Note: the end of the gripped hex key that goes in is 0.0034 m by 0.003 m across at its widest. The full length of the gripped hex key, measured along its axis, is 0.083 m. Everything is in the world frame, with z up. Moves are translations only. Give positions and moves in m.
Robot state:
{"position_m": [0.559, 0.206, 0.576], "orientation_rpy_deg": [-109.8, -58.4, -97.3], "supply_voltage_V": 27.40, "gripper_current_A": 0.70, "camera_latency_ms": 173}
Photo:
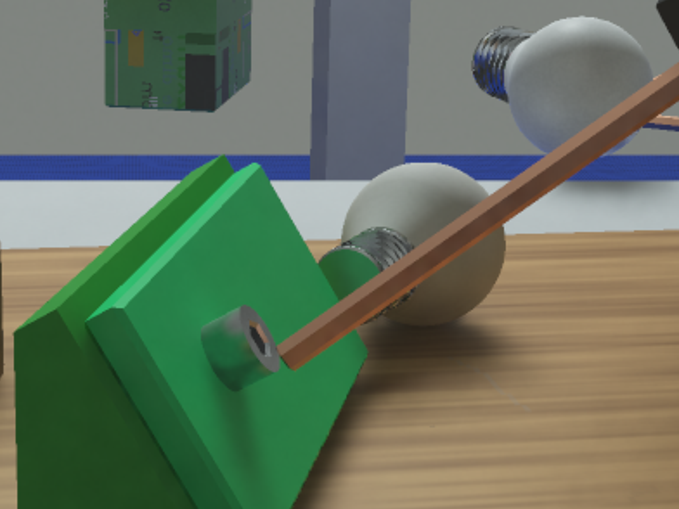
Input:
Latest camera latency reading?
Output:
173 ms
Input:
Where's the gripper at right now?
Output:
[0.559, 0.206, 0.576]
